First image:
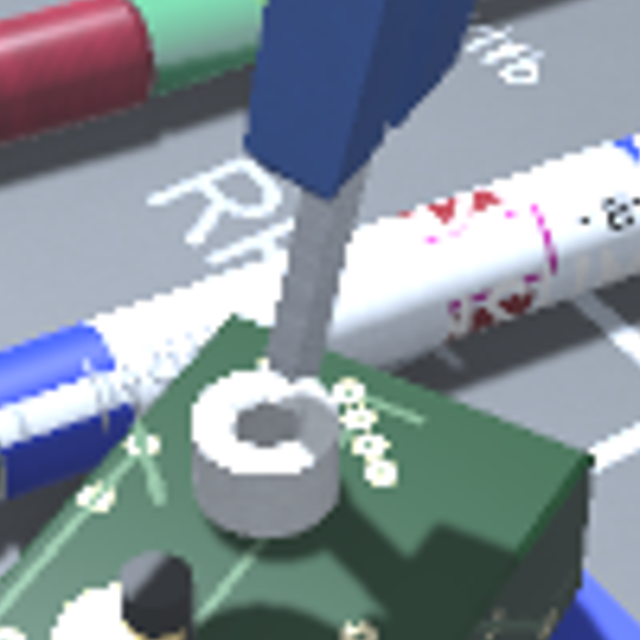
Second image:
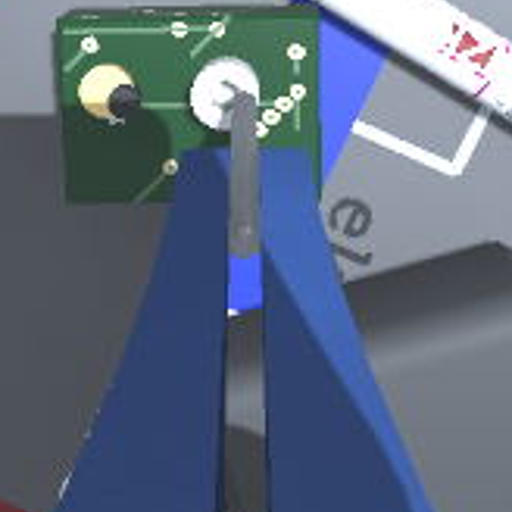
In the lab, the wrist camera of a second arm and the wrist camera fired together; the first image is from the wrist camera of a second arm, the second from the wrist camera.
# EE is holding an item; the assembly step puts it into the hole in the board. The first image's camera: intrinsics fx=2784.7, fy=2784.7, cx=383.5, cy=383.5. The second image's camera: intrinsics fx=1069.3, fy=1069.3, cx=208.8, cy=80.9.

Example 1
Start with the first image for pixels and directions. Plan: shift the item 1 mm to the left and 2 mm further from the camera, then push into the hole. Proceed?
Not yet. That move goes the wrong way. Tilt the item's back end 9° to the left and 4° further from the camera, pivoting on its tip. Move the item 1 mm to the left and 2 mm nearer to the camera. Then slide it straight in.
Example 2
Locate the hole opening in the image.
(266, 420)
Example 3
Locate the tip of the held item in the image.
(291, 364)
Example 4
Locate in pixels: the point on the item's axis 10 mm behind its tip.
(321, 237)
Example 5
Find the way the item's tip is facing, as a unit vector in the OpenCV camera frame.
[-0.18, 0.66, 0.73]
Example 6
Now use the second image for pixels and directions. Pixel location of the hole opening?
(225, 97)
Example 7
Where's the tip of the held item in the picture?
(244, 102)
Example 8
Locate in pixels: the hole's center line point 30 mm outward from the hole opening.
(213, 160)
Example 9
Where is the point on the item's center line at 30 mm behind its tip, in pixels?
(244, 220)
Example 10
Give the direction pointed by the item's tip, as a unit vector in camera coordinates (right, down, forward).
[0.03, -0.35, 0.94]
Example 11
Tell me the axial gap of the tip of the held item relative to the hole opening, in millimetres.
2 mm
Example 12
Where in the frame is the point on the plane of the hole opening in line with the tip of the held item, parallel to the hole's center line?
(245, 98)
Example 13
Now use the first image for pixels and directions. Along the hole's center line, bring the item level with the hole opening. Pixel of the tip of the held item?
(291, 396)
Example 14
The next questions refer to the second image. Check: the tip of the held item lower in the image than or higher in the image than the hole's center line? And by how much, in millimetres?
0 mm
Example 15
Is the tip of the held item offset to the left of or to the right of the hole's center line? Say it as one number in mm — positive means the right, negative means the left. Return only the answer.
2
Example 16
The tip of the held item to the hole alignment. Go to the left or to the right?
left
